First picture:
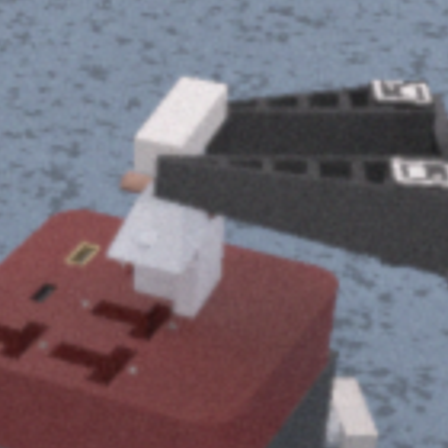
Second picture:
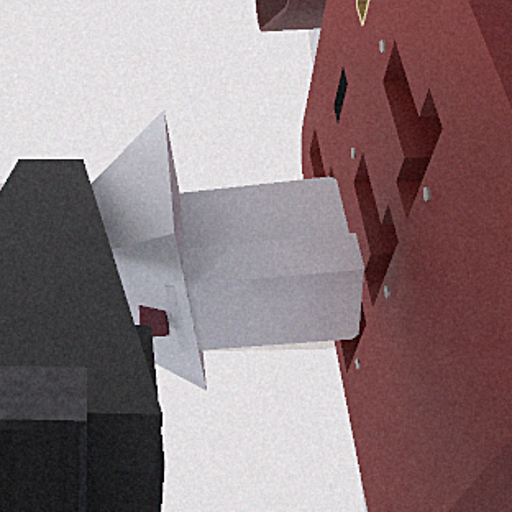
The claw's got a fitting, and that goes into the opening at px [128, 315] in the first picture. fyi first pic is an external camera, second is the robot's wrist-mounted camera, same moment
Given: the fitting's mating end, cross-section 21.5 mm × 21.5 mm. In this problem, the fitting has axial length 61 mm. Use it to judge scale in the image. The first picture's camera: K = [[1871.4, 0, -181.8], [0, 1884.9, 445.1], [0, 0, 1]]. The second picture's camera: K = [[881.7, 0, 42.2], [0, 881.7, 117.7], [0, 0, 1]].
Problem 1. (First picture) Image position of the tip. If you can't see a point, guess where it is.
(173, 290)

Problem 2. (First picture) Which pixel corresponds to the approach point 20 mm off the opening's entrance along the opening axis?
(133, 256)

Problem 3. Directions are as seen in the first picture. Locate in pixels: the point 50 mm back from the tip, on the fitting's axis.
(180, 145)

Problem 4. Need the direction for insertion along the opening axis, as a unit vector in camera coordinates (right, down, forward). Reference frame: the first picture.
[0.02, 0.83, 0.56]

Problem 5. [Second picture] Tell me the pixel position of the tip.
(348, 246)

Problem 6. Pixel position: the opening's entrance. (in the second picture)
(370, 219)

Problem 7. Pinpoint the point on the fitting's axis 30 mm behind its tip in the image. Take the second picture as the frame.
(160, 263)

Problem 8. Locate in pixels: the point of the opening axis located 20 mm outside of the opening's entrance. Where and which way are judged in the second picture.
(254, 223)

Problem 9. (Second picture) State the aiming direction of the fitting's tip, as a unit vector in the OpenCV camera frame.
[0.97, -0.12, -0.19]

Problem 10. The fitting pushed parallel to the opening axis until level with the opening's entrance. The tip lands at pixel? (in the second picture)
(393, 244)

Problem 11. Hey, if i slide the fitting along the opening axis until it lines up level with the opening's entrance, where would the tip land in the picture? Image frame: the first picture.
(171, 311)

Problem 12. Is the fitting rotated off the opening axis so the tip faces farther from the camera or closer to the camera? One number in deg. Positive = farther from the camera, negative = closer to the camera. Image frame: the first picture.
6

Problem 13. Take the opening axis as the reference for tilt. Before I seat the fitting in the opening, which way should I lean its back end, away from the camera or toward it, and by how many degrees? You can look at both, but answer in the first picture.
Away from the camera, by 6 degrees.

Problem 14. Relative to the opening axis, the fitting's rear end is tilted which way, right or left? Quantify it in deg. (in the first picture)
Left, 2°

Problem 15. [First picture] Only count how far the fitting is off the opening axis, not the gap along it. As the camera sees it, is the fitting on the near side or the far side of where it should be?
the far side

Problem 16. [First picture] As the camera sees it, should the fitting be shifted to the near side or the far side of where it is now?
the near side

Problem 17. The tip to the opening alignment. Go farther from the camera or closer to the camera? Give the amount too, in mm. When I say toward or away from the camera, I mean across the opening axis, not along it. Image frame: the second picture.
Farther, 12.7 mm
